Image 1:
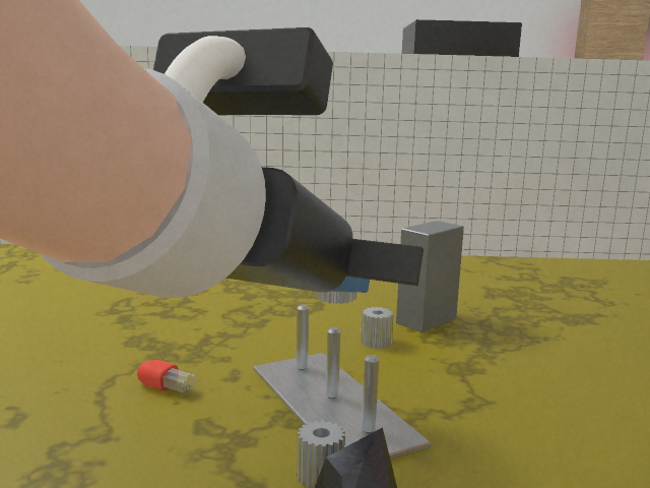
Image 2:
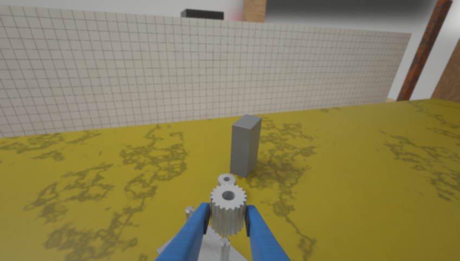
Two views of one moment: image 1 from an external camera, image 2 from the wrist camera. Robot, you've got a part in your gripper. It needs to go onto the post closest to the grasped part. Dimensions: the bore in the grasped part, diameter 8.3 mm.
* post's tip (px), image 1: (334, 328)
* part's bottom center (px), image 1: (336, 297)
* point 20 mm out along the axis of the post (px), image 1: (335, 295)
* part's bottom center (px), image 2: (227, 221)
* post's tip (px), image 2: (225, 240)
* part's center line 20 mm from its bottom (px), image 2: (228, 199)
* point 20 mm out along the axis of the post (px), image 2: (225, 220)
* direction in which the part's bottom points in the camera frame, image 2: [-0.04, 0.90, 0.43]
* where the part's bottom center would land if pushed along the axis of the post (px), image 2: (226, 240)
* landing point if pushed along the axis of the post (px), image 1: (335, 329)

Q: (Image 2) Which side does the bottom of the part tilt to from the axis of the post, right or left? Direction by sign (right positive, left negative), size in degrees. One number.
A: 0
